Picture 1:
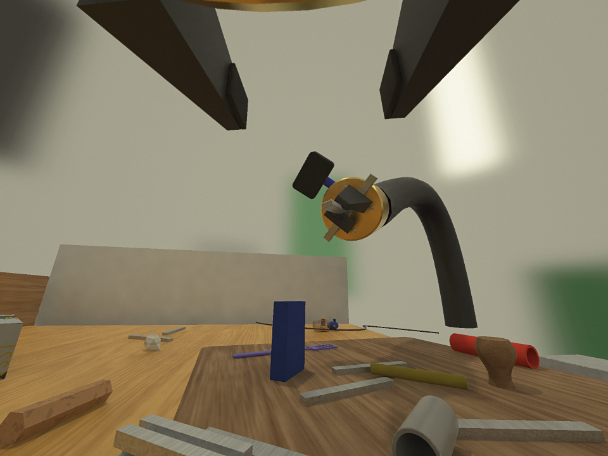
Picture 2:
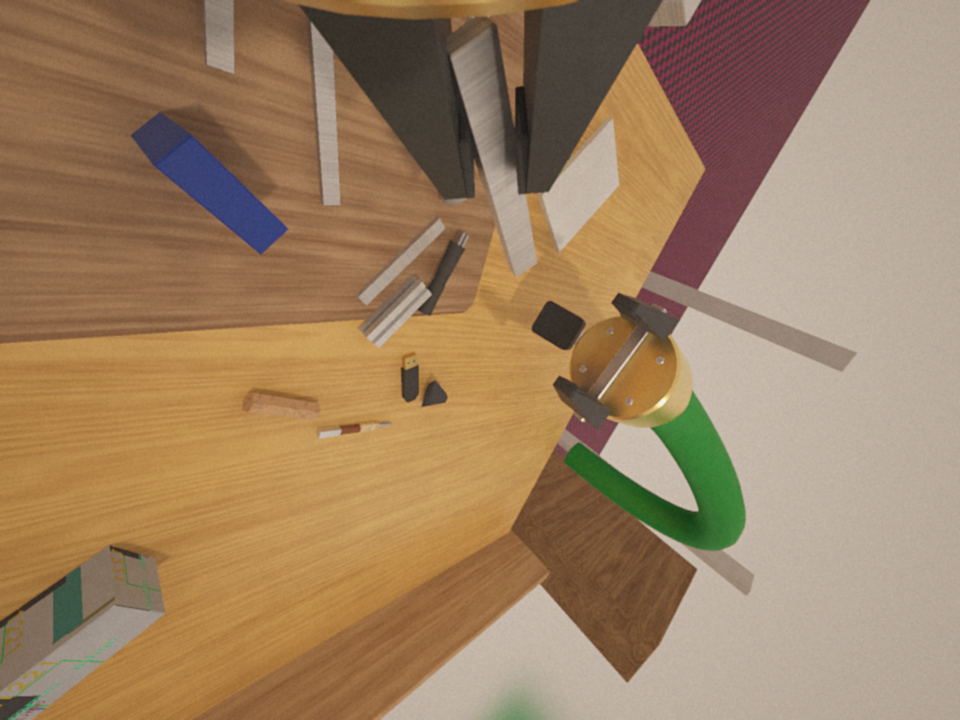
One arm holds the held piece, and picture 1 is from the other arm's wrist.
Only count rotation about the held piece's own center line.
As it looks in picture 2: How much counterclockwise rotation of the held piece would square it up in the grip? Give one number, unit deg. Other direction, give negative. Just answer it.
-30
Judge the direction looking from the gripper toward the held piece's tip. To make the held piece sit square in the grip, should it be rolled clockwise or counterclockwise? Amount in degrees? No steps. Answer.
Clockwise, 30 degrees
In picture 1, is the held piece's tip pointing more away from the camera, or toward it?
Toward
